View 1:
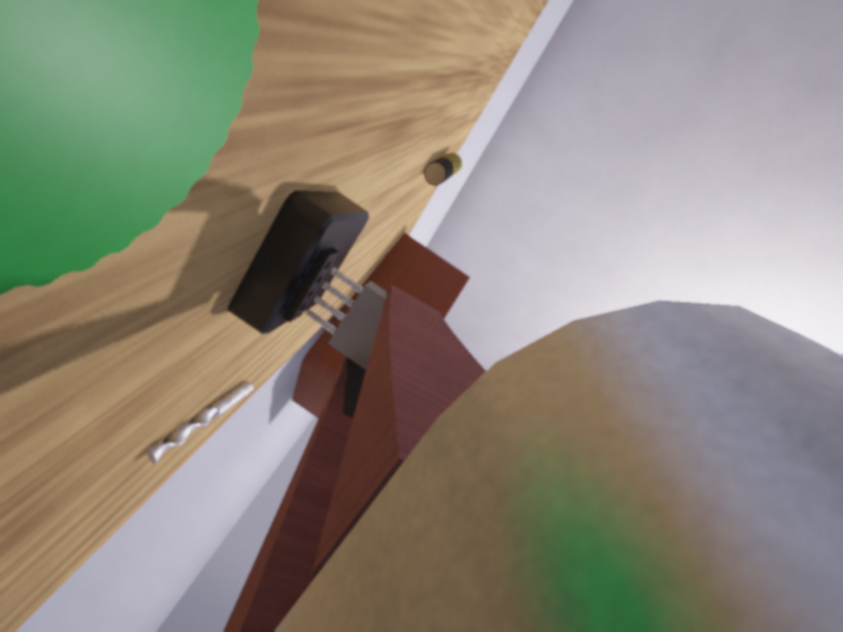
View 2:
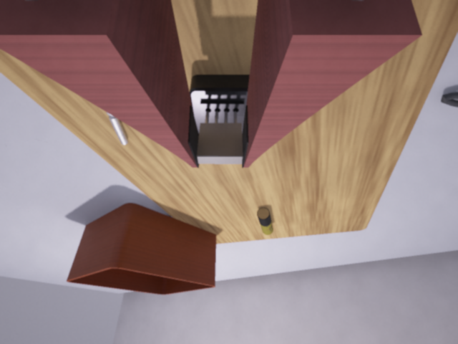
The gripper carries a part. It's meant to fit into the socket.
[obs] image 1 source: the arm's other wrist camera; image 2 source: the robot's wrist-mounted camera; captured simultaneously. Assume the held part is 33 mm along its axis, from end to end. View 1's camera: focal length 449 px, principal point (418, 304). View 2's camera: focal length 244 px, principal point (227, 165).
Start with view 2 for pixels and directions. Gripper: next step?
It's lined up and straight, so push it straight in.
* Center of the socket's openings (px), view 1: (314, 287)
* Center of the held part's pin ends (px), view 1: (319, 291)
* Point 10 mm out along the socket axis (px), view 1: (343, 306)
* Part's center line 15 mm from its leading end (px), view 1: (361, 320)
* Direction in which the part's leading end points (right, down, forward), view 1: [-0.82, -0.57, 0.01]
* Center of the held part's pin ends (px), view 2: (221, 112)
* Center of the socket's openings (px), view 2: (222, 110)
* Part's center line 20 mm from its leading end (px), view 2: (220, 140)
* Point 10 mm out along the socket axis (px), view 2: (221, 123)
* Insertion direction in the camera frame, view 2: [0.00, -0.82, 0.58]
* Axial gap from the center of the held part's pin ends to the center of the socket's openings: 1.8 mm
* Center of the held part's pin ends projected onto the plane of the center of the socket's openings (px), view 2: (221, 110)
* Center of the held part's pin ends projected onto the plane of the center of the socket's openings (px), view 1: (314, 287)
